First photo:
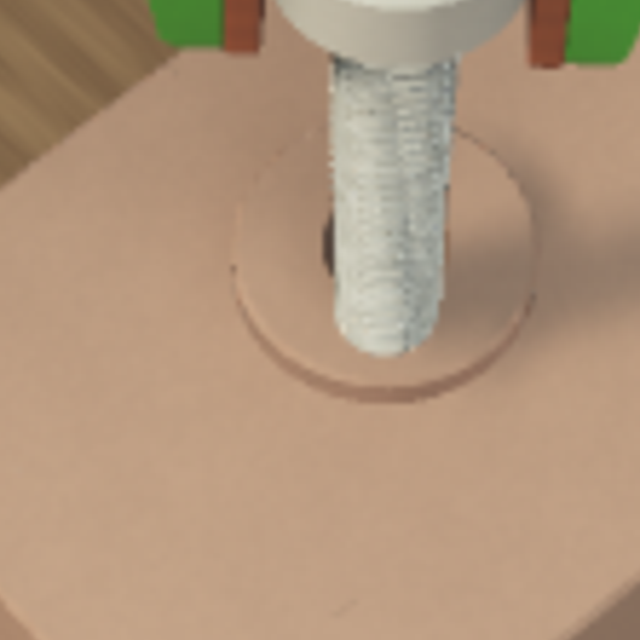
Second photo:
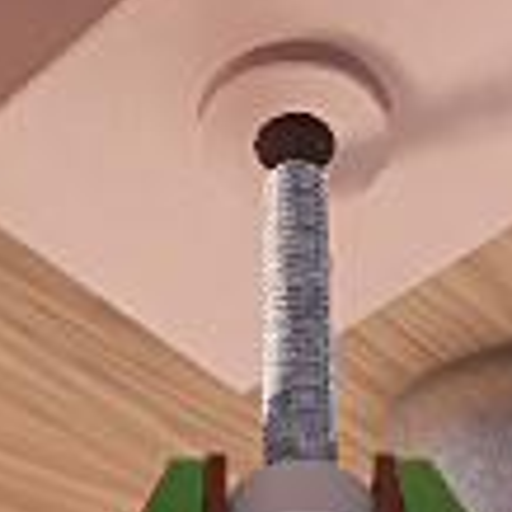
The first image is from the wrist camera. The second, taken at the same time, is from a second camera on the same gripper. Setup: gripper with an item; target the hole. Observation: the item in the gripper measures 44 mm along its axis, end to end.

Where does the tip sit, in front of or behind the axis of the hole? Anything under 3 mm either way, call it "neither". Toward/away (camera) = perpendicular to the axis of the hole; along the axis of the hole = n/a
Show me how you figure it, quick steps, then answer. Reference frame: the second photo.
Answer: The second photo: tip at [296, 184], hole at [295, 145]
The first photo: tip at [385, 311], hole at [386, 244]
Let g be the gap along the axis, d the offset away from the second photo's camera, and s the offset to the right in the second photo
s ≈ 0.0 mm
In the second photo it looks 3.5 mm out along the axis: 0.64 g + 0.77 d = 3.5
In the first photo it looks -3.9 mm out along the axis: 0.4 g - 0.91 d + 0.04 s = -3.9
Solving: g = 0.2 mm, d = 4.4 mm
Answer: Behind
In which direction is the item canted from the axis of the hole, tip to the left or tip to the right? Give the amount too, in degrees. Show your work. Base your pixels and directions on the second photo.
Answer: Tip at [296, 184]
30 mm back along its center line: [299, 426]
If it were straight, that would be at [302, 435]
The difference has a component of 2.4 px to the left
At about 12.45 px/mm, that's 2.4 / 12.45 = 0.2 mm
Its rear end leans asin(0.2 / 30) = 0° that way
Answer: 0 degrees
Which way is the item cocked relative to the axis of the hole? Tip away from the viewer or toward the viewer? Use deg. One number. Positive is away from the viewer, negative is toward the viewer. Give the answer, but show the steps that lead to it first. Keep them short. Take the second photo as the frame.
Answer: Tip at [296, 184]
30 mm back along its center line: [299, 426]
If it were straight, that would be at [302, 435]
The difference has a component of 9.4 px toward the viewer
At about 7.97 px/mm, that's 9.4 / 7.97 = 1.2 mm
Its rear end leans asin(1.2 / 30) = 2° that way, so its tip points away from the viewer
Answer: 2
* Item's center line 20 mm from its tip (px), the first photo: [392, 150]
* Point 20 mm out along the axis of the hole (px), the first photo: [394, 90]
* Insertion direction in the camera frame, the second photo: [0.00, -0.81, 0.59]
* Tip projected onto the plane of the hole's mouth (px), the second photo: [296, 182]
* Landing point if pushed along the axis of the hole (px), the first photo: [385, 313]
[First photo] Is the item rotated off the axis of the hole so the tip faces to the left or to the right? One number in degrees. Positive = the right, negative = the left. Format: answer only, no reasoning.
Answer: 0
